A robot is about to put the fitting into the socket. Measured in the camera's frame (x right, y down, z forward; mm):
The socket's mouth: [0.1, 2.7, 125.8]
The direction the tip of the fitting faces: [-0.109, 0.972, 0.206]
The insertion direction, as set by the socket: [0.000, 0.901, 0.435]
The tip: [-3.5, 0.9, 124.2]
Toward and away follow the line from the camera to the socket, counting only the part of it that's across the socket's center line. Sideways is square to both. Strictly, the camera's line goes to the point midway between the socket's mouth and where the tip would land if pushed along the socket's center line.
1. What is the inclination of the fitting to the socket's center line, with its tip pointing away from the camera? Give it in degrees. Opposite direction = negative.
-14
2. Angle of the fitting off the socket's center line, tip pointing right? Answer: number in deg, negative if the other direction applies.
-6
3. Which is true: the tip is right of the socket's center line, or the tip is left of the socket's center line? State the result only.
left
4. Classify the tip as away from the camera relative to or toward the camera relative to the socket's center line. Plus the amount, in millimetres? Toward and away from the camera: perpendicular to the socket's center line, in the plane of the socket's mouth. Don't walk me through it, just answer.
1 mm toward
